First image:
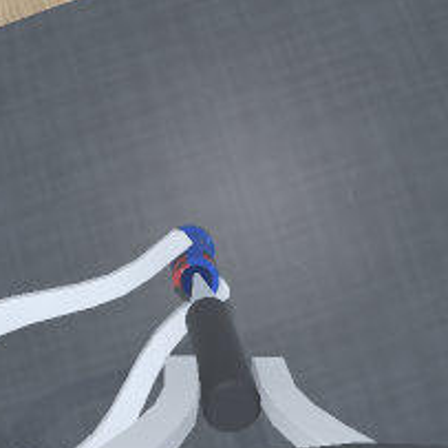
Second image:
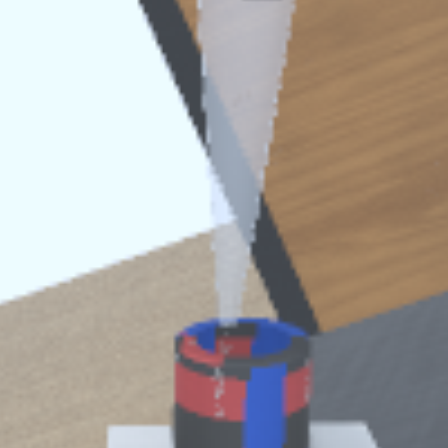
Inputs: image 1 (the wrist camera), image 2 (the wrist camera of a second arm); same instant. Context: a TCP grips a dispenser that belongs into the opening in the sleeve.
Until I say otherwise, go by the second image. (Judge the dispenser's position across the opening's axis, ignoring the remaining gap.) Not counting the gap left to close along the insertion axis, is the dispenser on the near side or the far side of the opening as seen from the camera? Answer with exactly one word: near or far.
far
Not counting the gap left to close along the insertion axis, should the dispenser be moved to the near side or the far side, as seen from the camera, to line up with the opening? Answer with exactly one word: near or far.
near
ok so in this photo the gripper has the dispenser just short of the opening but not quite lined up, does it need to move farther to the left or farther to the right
farther to the right
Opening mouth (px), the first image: [196, 281]
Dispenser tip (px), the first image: [196, 276]
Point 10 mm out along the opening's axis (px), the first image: [198, 290]
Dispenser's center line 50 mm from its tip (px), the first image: [213, 338]
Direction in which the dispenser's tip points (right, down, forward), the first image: [-0.02, -0.20, 0.98]
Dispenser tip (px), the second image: [227, 322]
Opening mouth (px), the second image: [243, 339]
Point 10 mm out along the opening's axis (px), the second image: [244, 248]
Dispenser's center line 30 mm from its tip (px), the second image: [243, 43]
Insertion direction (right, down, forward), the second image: [0.01, 0.98, 0.22]
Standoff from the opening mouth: 1.4 mm
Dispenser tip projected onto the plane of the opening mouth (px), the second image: [227, 335]
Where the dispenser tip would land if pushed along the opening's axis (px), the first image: [196, 274]
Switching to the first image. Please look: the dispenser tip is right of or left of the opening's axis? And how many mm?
Right, 0.5 mm
